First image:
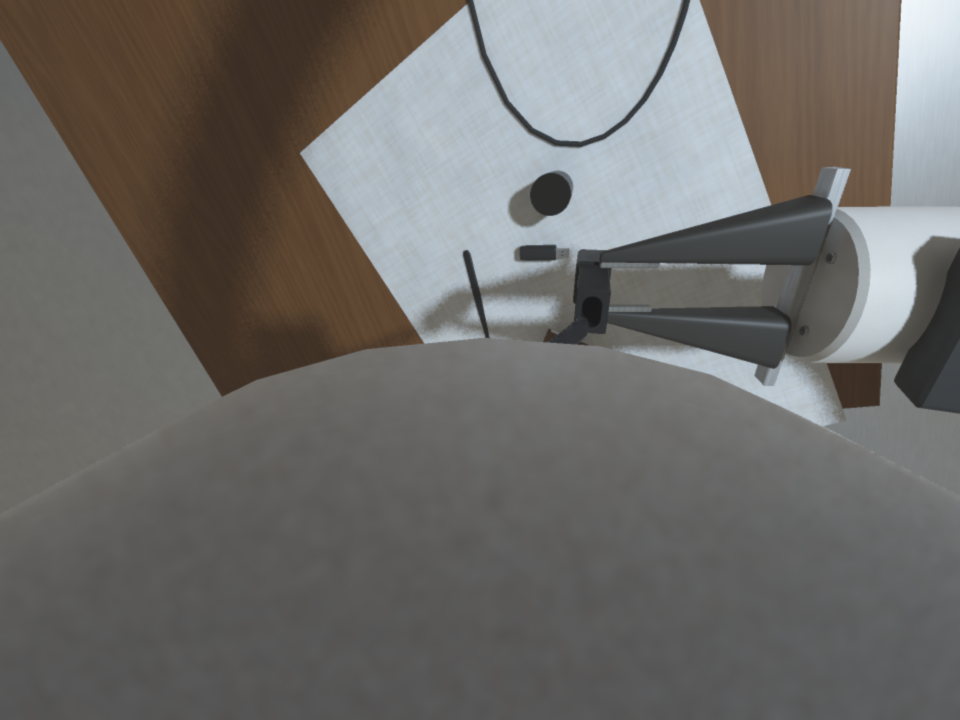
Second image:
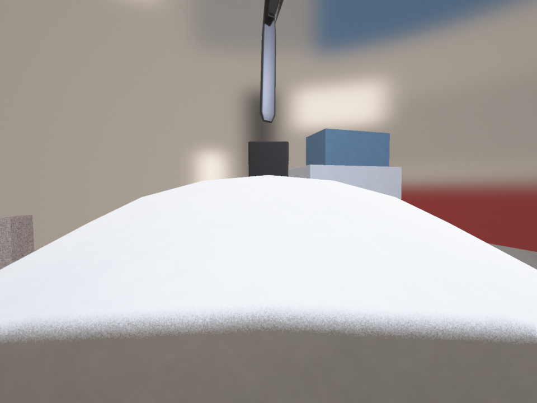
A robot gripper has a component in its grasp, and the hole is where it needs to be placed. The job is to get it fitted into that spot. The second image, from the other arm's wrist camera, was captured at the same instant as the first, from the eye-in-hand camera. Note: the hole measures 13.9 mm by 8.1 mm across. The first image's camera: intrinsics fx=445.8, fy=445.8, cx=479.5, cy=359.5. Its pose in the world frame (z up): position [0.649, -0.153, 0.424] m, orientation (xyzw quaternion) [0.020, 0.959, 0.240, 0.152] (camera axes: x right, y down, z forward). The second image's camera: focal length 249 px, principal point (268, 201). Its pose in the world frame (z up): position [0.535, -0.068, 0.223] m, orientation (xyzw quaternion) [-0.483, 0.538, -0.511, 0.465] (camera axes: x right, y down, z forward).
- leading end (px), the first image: (586, 323)
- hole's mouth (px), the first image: (591, 312)
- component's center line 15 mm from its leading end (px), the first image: (570, 336)
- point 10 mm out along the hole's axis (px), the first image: (591, 321)
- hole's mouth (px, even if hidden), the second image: (268, 142)
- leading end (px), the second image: (267, 121)
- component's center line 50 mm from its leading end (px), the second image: (268, 41)
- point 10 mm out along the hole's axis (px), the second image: (268, 122)
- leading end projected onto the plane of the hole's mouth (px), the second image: (267, 143)
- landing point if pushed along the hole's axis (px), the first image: (586, 313)
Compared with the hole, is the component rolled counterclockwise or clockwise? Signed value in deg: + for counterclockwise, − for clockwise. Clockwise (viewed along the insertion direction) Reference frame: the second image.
18
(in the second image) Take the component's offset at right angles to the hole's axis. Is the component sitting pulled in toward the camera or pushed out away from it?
Pushed out away from the camera, 2 mm.
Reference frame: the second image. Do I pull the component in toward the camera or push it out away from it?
Pull it in toward the camera, 2 mm.
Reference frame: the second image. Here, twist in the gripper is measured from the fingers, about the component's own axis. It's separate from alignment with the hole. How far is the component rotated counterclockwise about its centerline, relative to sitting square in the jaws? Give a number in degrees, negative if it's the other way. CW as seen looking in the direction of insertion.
18
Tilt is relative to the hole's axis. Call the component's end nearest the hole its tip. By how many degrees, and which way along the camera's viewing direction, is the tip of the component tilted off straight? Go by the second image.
21° toward the camera
